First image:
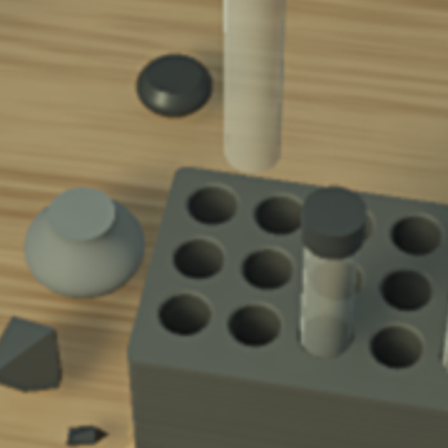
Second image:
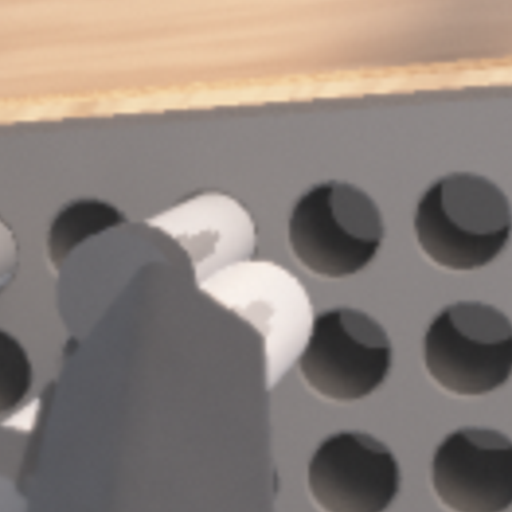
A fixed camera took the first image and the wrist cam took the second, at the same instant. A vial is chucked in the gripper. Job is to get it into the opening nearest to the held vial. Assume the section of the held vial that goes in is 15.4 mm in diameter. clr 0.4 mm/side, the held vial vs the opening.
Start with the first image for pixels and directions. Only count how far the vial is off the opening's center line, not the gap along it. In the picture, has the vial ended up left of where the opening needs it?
Yes
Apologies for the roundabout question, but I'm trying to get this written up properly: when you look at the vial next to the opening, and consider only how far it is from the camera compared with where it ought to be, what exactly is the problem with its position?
It's too far from the camera
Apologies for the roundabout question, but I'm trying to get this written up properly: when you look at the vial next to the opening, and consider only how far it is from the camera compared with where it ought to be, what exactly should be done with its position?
Move it closer to the camera
